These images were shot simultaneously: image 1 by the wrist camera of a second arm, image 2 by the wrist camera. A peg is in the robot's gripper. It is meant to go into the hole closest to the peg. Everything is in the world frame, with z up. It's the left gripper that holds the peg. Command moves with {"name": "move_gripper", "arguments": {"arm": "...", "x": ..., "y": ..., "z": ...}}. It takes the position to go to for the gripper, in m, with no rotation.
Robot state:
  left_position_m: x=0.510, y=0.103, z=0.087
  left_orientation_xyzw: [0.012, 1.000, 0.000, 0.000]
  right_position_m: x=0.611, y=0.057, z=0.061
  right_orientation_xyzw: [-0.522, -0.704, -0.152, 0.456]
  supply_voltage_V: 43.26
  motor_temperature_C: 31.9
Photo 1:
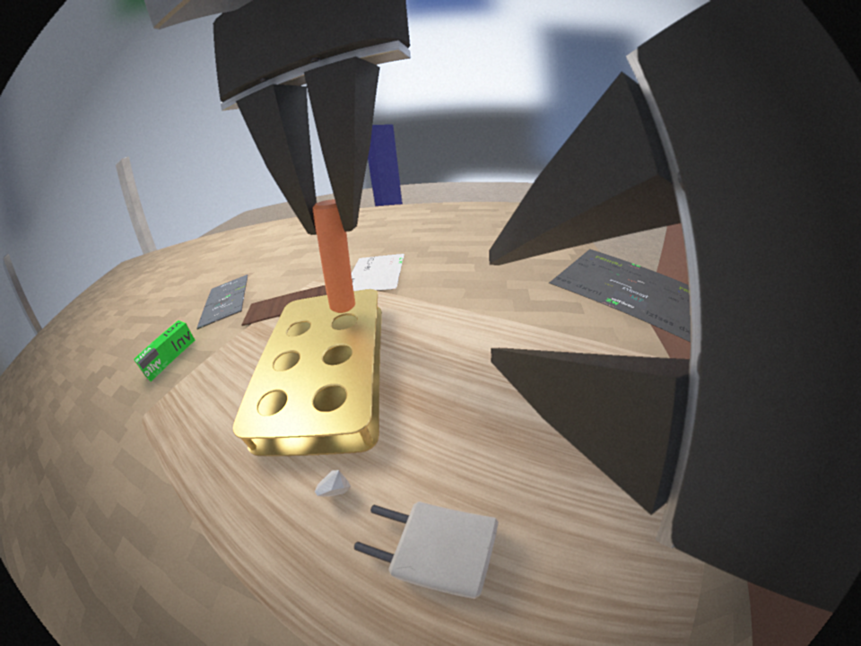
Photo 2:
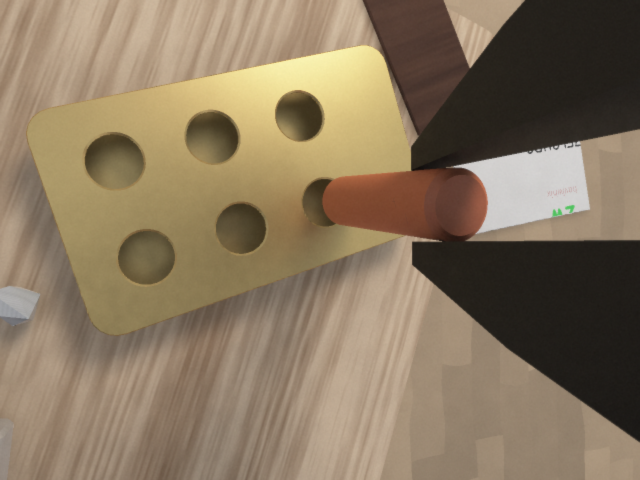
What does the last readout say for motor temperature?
31.9 C
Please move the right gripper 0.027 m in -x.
{"name": "move_gripper", "arguments": {"arm": "right", "x": 0.584, "y": 0.057, "z": 0.061}}
